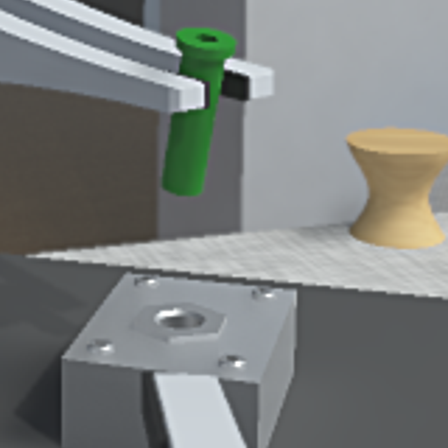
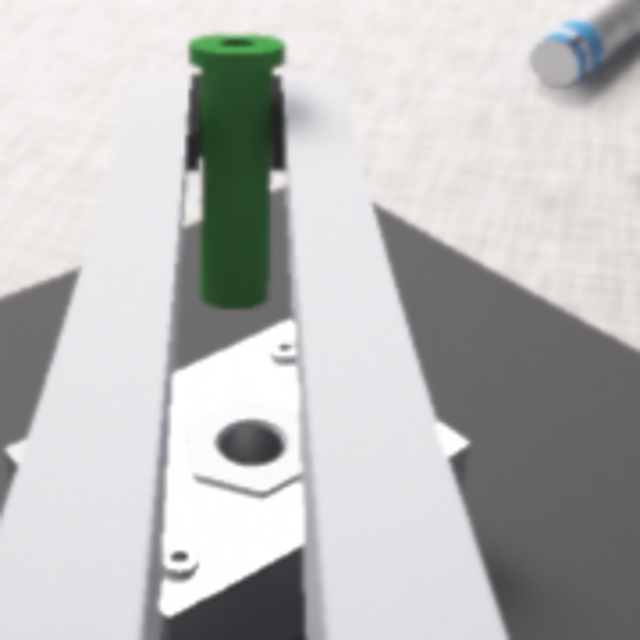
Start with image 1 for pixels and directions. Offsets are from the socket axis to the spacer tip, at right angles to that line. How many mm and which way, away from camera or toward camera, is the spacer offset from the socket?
3.5 mm away from the camera.

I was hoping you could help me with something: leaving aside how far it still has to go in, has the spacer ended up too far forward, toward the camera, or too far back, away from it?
back

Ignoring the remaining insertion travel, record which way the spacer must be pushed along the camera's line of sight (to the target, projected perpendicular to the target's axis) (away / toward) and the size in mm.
Toward, 3.5 mm

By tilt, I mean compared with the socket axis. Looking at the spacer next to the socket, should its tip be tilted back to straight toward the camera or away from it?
Its tip should be tilted back toward the camera.

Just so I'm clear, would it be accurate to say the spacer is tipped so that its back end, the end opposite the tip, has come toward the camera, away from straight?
Yes

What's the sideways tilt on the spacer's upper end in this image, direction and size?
Right, 8°

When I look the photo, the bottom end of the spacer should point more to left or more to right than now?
right

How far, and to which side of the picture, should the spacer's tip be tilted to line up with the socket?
8° to the right
